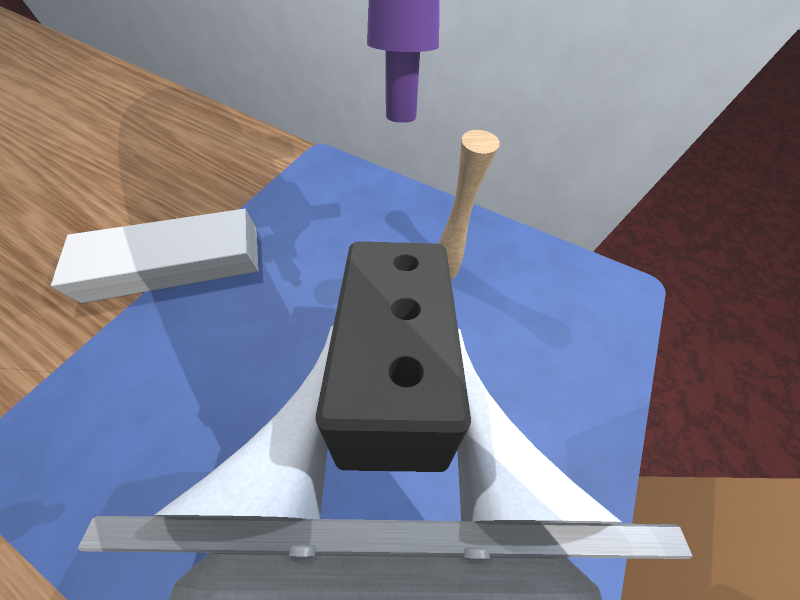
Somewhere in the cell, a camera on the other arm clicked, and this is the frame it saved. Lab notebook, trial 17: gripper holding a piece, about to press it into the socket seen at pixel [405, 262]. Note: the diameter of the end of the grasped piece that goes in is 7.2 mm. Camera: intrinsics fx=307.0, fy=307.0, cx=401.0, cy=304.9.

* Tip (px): (401, 117)
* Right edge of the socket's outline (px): (418, 262)
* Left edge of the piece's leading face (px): (385, 117)
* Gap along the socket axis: 37.3 mm
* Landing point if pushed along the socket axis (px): (397, 246)
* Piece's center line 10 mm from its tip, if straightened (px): (402, 64)
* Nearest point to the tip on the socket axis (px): (412, 130)
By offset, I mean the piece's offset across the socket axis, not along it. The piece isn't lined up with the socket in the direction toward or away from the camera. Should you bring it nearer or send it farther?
Nearer
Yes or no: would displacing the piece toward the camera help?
Yes
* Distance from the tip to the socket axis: 8.5 mm
